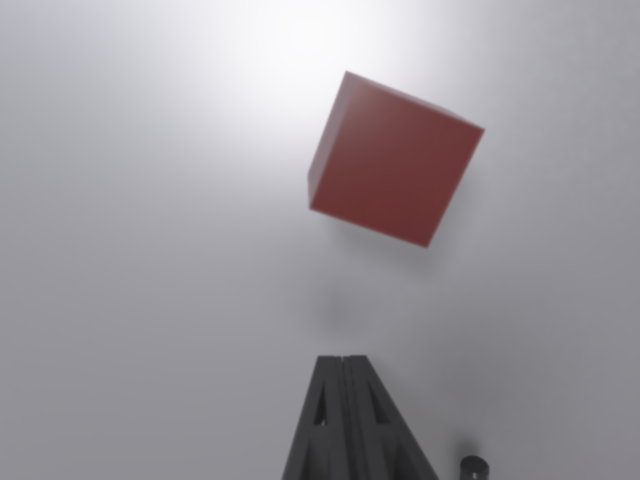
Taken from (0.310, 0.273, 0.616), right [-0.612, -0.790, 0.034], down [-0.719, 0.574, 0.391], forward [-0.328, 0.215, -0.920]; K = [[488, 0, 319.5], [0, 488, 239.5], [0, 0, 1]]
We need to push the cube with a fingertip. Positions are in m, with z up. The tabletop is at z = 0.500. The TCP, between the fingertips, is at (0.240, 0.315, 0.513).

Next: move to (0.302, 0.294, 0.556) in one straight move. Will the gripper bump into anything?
No

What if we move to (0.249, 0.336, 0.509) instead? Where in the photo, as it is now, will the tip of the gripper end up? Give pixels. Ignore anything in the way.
(256, 381)
